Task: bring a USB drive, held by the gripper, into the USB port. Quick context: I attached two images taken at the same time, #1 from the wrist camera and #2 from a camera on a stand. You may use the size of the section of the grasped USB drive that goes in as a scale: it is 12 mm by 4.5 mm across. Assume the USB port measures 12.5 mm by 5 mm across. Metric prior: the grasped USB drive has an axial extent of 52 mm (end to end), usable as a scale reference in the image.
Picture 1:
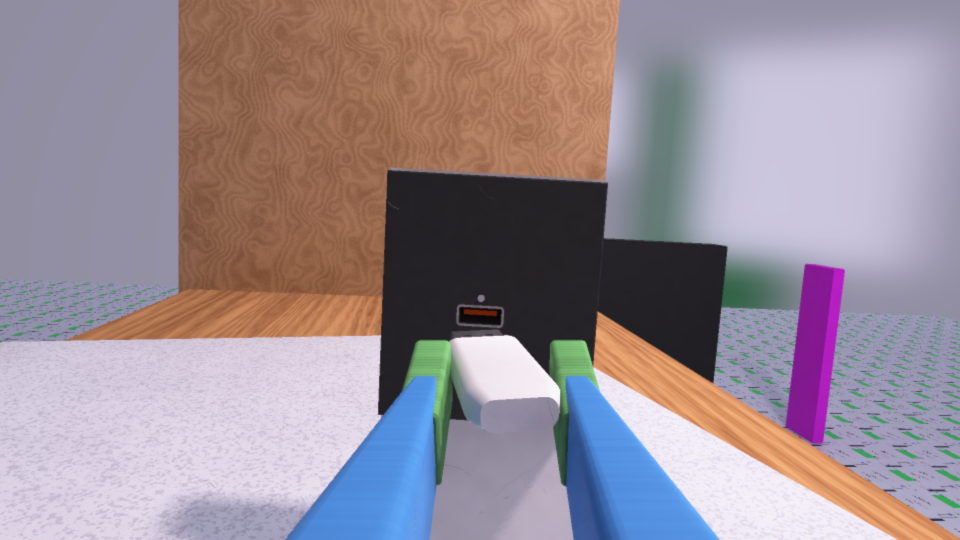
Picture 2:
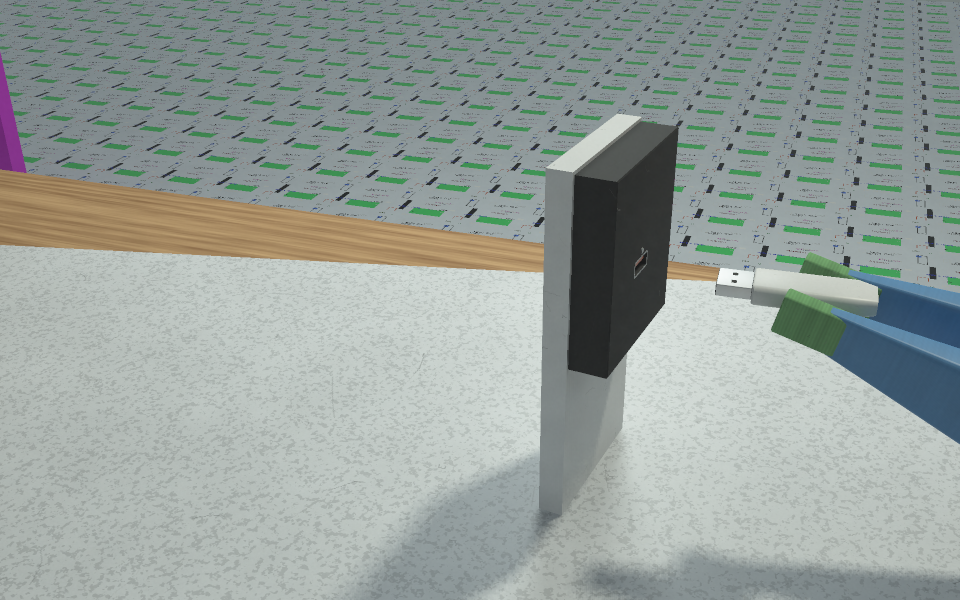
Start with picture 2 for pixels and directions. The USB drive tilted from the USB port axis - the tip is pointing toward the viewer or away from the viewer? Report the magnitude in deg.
Toward, 9°
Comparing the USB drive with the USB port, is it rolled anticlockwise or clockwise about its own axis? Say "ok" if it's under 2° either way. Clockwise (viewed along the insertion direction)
Anticlockwise
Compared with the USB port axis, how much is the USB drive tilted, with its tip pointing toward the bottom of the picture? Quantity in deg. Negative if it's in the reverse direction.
4
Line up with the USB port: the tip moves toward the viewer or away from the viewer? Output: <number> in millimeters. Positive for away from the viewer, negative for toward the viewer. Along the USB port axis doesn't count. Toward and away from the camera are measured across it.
0.5
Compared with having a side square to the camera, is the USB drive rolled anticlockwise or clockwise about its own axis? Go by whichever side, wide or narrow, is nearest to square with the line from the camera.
Anticlockwise
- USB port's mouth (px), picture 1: (480, 316)
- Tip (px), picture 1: (474, 339)
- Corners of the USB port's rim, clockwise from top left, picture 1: (459, 306), (502, 309), (500, 325), (458, 323)
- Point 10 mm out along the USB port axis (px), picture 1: (479, 323)
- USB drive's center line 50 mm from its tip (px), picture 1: (518, 411)
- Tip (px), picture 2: (717, 281)
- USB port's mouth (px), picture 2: (640, 264)
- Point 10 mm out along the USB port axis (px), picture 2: (668, 269)
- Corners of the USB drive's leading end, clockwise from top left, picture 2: (719, 267), (718, 278), (714, 295), (715, 284)
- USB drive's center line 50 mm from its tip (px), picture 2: (871, 300)
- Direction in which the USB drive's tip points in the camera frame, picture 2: [-0.95, -0.13, 0.28]
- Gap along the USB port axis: 27.7 mm
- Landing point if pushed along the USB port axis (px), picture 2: (640, 266)
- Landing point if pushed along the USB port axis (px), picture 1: (477, 317)
